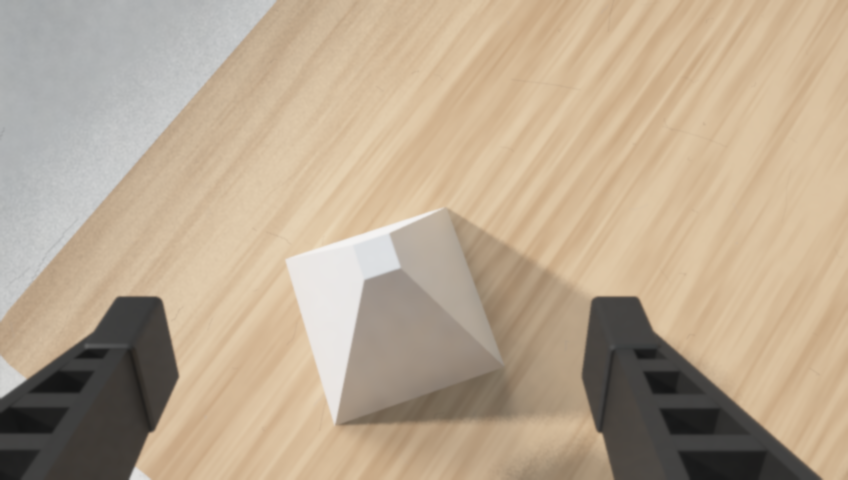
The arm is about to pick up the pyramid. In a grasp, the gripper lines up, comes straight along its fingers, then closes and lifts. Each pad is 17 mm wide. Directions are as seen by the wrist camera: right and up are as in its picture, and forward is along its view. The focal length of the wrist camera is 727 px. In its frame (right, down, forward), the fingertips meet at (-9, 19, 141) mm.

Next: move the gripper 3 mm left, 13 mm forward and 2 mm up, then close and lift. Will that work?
No
